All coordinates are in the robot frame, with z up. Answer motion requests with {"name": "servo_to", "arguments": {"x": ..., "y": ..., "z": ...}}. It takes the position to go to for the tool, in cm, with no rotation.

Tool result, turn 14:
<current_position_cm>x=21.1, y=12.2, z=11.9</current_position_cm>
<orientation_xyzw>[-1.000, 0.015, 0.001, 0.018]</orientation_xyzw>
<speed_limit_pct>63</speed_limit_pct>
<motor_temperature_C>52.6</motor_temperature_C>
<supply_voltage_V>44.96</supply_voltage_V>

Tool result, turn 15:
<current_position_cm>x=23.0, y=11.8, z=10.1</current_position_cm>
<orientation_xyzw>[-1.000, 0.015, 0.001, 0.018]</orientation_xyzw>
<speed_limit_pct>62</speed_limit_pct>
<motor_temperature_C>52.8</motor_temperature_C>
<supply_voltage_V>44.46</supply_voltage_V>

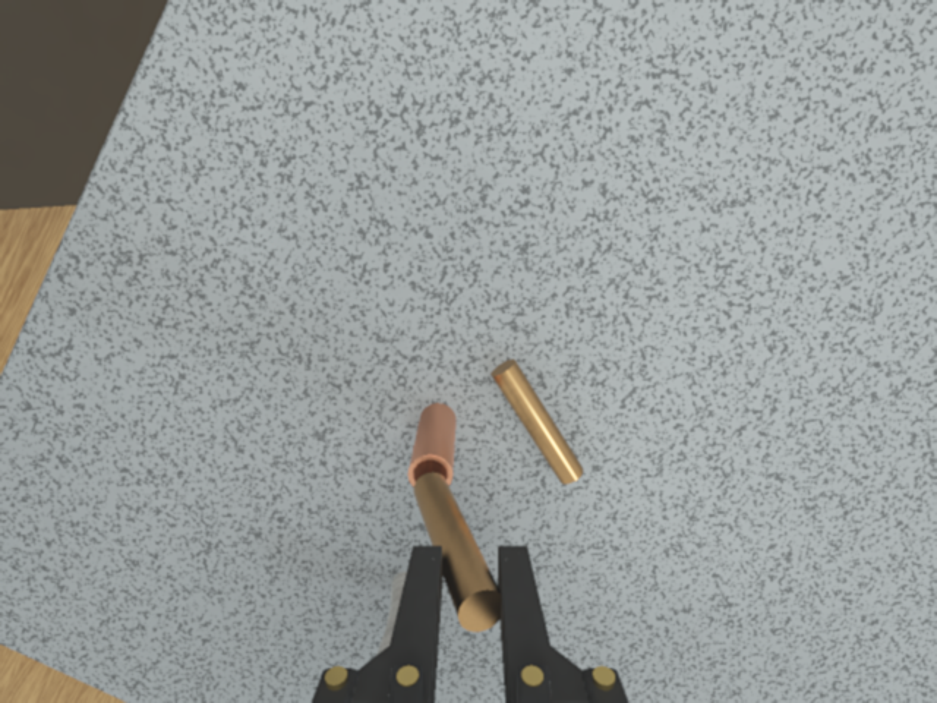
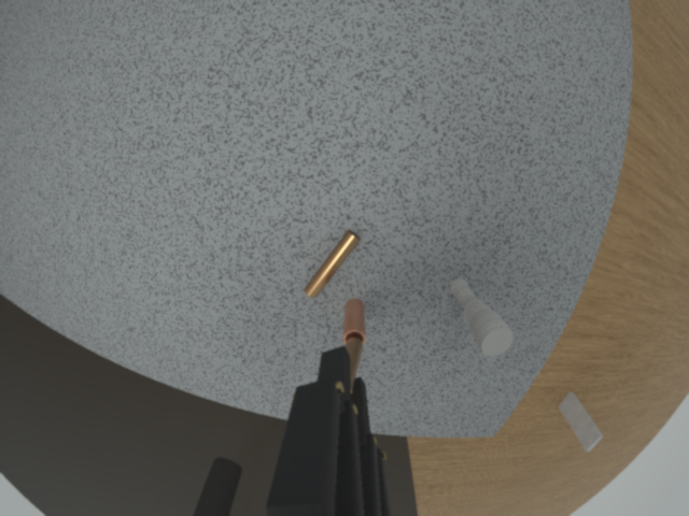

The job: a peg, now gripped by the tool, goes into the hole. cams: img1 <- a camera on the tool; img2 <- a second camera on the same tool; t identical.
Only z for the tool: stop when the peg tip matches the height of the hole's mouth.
{"name": "servo_to", "arguments": {"x": 23.0, "y": 11.8, "z": 9.2}}
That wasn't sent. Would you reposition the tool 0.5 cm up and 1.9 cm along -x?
{"name": "servo_to", "arguments": {"x": 21.1, "y": 11.8, "z": 10.6}}
